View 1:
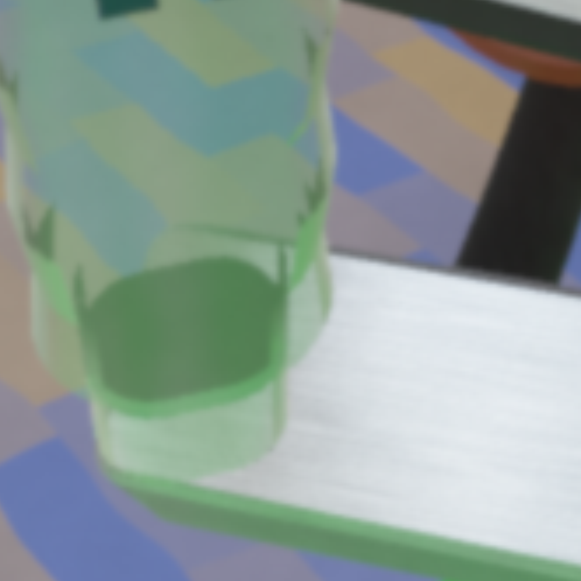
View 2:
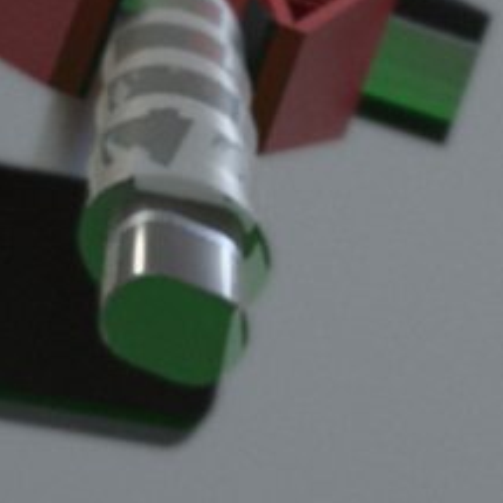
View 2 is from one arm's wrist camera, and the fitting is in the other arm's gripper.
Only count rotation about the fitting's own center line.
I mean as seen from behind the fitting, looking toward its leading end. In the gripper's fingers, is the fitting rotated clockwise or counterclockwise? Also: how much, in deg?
counterclockwise, 7°
